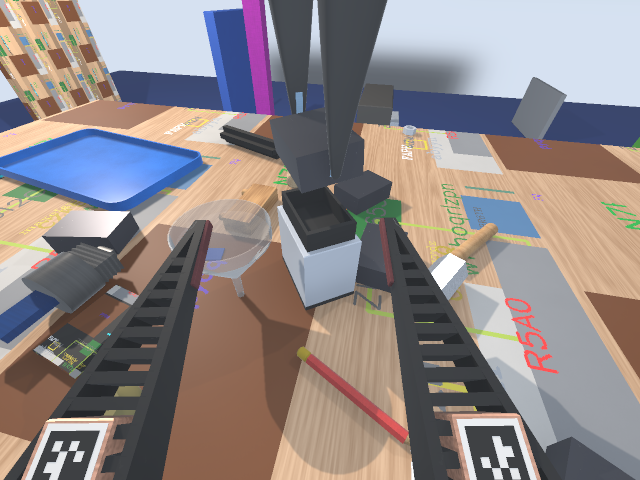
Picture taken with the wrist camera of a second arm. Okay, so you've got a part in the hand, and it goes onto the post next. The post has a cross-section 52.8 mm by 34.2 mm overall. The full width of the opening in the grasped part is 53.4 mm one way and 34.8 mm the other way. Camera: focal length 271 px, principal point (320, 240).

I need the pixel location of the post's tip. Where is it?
(316, 205)
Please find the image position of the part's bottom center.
(315, 162)
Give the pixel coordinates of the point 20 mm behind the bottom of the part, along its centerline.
(312, 131)
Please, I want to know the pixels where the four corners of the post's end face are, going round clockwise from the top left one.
(281, 191), (324, 182), (357, 222), (306, 235)
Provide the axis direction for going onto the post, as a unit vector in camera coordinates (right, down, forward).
[-0.02, 0.74, 0.67]
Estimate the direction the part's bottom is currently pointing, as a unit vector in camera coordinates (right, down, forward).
[0.08, 0.71, 0.70]
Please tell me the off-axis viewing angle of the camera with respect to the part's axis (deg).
61.3°
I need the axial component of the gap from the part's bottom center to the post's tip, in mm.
28 mm
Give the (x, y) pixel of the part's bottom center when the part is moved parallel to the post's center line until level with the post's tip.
(315, 199)
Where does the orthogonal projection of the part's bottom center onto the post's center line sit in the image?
(316, 167)
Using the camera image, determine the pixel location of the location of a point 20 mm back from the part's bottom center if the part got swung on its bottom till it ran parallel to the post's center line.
(315, 130)
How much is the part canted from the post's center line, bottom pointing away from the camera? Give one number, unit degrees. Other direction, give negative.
2.6
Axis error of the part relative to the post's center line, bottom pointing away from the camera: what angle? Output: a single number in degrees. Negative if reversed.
2.6
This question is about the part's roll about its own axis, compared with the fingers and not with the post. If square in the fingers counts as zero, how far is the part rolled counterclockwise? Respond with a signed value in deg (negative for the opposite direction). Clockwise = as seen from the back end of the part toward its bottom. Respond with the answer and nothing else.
-0.2
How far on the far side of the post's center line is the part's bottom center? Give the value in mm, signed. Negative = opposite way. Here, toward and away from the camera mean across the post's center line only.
7
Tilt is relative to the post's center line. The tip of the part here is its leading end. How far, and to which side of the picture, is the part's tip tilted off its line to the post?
5.8° to the right
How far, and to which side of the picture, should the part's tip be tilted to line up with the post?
5.8° to the left
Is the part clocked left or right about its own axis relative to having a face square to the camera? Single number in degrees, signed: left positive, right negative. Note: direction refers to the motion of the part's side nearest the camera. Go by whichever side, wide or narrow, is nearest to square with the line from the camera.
-17.6
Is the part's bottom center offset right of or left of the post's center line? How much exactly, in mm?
left, 1 mm
